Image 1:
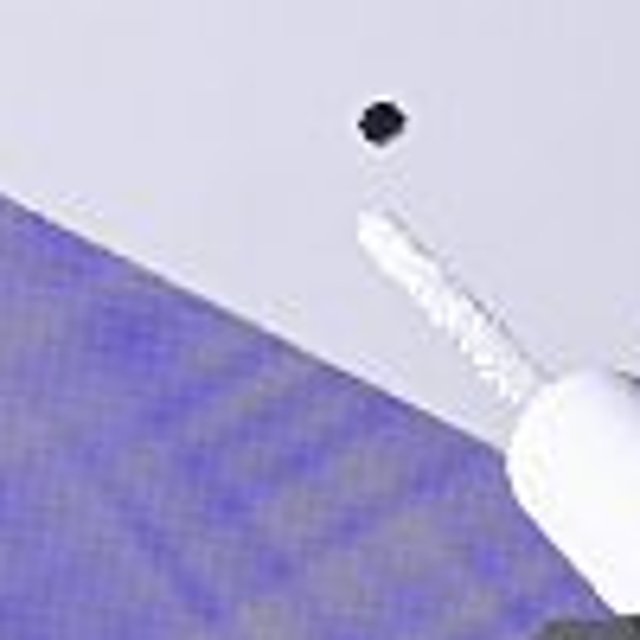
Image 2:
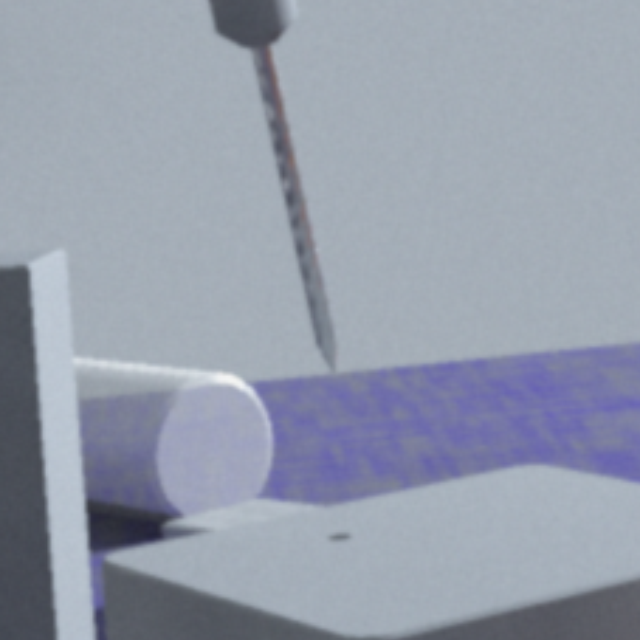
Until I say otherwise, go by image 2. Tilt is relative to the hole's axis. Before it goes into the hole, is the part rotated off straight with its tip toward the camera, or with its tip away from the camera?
It's rotated with its tip away from the camera.
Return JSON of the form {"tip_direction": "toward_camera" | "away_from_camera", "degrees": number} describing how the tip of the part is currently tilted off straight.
{"tip_direction": "away_from_camera", "degrees": 19}
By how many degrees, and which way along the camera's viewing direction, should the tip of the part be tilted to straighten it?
19° toward the camera
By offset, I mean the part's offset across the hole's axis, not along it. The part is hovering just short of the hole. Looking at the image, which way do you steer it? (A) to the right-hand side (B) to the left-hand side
B
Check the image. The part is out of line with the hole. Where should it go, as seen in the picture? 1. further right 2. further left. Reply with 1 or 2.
2
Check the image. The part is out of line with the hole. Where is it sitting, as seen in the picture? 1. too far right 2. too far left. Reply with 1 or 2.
1
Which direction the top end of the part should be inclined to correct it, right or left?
It should be inclined to the right.
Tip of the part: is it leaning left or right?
Right.
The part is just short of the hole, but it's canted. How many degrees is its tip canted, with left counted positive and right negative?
-7°
